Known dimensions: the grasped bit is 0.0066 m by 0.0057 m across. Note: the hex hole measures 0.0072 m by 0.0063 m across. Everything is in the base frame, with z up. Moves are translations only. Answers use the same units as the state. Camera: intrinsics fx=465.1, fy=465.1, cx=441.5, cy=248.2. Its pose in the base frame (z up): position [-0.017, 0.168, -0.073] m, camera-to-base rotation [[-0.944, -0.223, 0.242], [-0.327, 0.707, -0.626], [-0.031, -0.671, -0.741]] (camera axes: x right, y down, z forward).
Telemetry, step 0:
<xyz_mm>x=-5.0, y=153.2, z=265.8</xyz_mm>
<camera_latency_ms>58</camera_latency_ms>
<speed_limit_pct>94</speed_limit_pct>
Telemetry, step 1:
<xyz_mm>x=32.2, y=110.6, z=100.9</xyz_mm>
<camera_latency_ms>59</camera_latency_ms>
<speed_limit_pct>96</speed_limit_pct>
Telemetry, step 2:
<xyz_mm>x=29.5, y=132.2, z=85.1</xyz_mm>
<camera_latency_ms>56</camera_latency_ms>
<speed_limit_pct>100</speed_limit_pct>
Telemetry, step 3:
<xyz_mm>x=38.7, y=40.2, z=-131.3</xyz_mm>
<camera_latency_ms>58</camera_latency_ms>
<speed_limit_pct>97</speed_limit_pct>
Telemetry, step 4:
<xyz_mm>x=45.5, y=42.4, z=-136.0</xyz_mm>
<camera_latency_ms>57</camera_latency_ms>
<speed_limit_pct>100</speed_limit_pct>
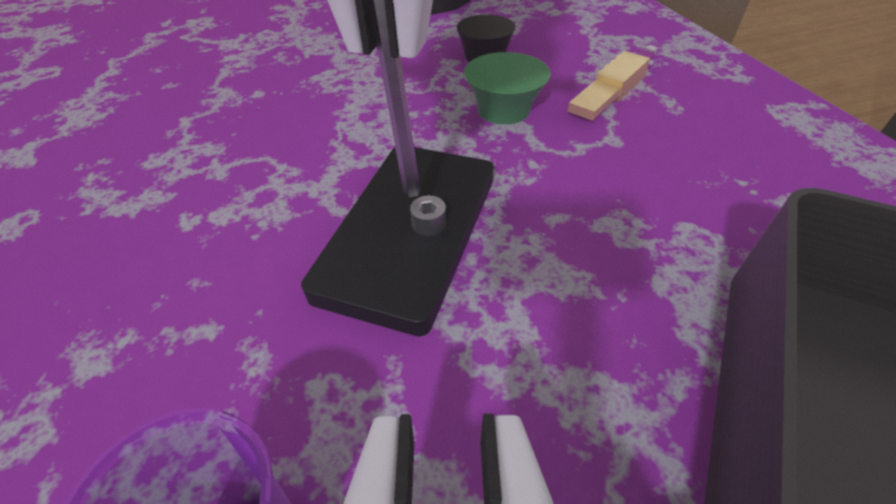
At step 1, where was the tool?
x=32.2, y=110.6, z=100.9
